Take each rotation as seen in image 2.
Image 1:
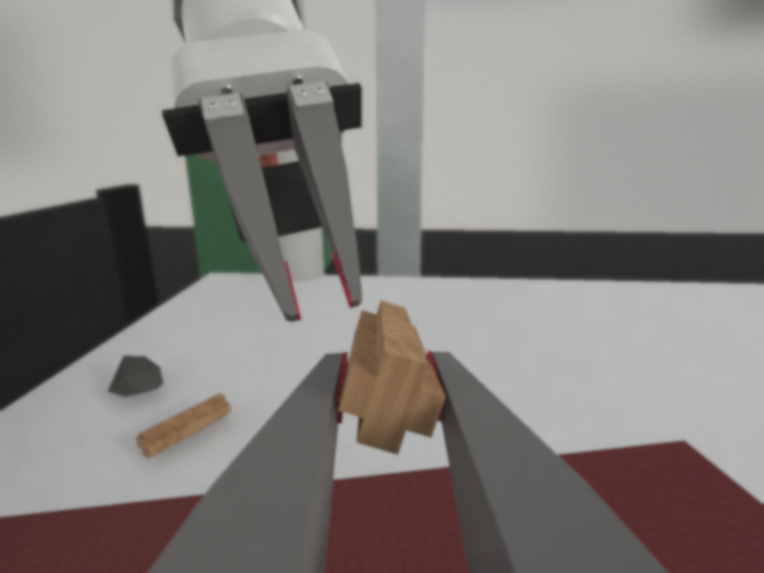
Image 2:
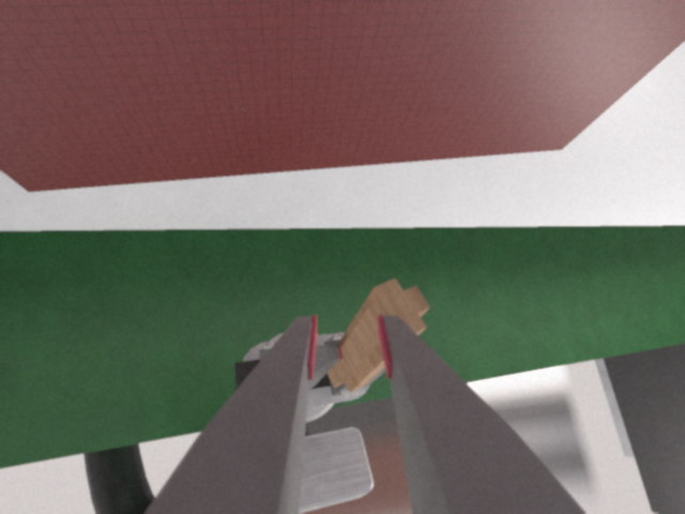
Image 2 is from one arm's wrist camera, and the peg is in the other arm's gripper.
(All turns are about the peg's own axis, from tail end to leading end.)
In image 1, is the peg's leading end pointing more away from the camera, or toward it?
Away
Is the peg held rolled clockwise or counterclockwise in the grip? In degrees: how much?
18° counterclockwise
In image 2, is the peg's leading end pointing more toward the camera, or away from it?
Toward
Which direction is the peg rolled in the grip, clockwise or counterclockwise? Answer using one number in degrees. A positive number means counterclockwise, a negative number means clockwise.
18
